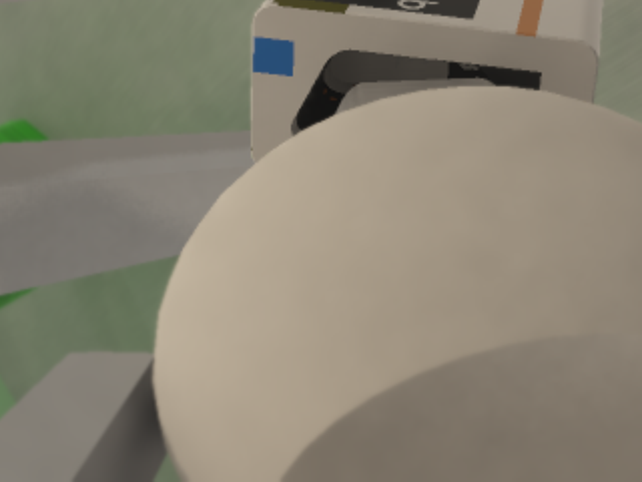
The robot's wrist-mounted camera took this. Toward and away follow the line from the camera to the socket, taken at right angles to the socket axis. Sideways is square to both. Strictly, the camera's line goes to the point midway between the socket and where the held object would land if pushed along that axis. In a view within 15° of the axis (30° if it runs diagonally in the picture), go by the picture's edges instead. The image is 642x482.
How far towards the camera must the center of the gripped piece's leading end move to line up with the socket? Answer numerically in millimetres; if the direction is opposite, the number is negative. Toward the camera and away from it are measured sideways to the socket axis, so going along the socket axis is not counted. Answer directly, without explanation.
-1
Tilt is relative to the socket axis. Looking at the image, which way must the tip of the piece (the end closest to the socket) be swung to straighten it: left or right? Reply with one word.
right
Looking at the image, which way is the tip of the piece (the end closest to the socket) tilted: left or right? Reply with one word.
left
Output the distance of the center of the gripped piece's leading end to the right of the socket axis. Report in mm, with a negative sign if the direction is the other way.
2
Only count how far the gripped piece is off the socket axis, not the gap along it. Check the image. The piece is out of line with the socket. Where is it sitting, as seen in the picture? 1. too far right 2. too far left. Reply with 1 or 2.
1
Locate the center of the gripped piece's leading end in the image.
(419, 120)
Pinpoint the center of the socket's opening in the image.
(406, 108)
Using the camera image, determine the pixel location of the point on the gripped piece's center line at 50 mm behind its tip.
(529, 452)
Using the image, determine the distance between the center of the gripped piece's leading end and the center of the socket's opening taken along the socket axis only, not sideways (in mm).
4 mm
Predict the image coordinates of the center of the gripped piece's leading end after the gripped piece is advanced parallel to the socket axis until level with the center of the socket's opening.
(425, 105)
